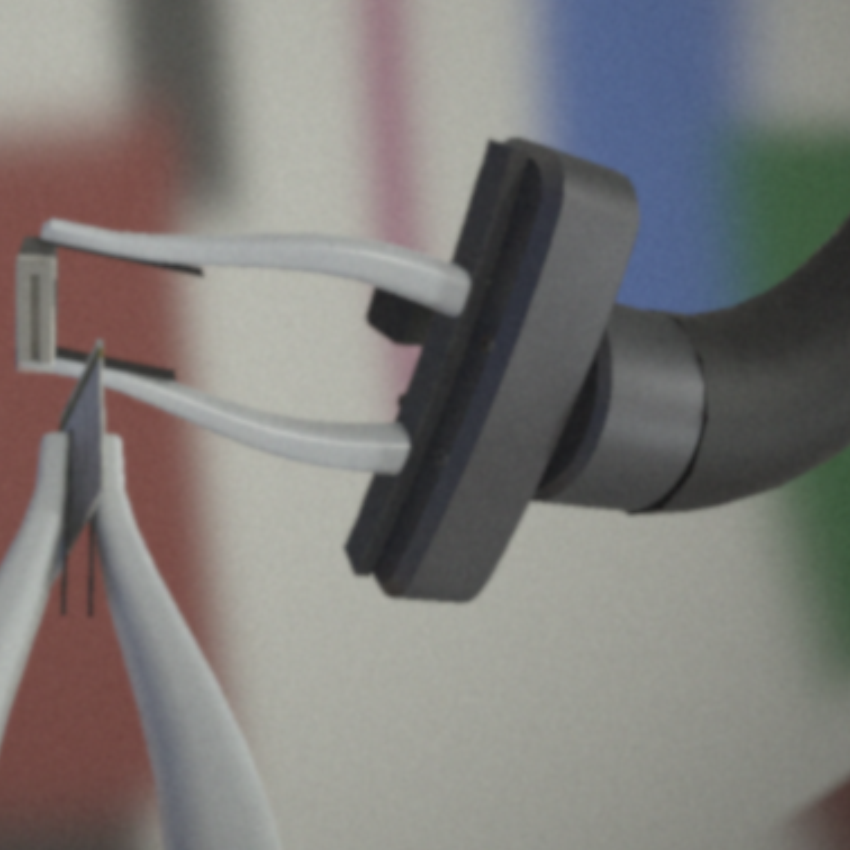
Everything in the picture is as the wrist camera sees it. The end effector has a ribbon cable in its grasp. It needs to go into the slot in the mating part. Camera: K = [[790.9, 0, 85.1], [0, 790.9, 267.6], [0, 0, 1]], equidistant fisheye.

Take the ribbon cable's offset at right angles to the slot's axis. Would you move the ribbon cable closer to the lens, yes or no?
Yes
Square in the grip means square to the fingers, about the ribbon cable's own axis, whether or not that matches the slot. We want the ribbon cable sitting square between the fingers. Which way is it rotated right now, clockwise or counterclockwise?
Right now it's rotated clockwise, by 23°.
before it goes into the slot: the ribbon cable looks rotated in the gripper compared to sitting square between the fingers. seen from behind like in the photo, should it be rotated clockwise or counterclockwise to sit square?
counterclockwise
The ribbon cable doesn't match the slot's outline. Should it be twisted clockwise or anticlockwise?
anticlockwise
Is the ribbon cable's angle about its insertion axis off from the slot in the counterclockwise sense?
No.
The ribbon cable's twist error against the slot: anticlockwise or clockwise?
The twist error is clockwise.
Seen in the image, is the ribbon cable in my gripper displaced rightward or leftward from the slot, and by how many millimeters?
Rightward, 11.8 mm
